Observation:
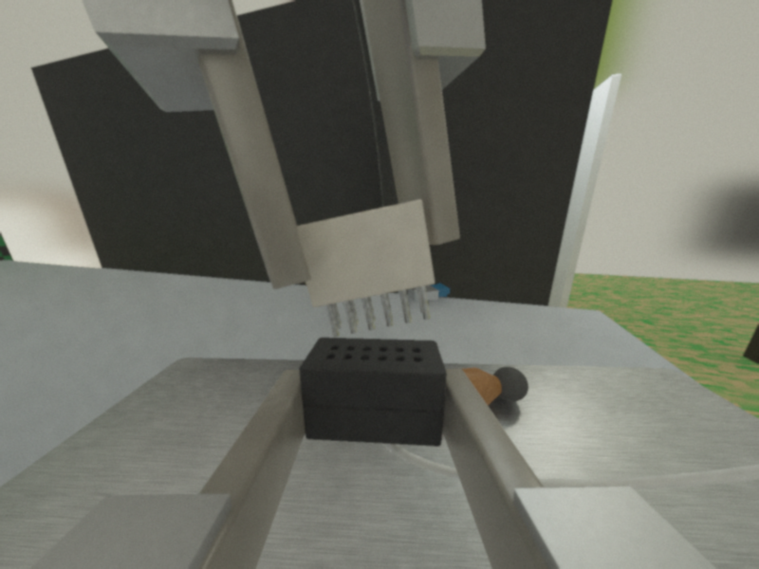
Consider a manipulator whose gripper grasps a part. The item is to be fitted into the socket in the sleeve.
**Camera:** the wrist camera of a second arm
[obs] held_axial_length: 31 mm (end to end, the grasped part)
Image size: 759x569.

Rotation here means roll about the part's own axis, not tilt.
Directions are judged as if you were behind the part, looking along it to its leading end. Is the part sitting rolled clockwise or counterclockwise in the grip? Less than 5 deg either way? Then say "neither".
clockwise
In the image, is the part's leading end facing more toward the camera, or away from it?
away
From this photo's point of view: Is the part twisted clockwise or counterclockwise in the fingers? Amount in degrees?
clockwise, 23 deg
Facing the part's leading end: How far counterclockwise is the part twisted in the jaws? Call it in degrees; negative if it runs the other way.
+23
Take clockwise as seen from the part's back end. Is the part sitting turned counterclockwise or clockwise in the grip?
clockwise
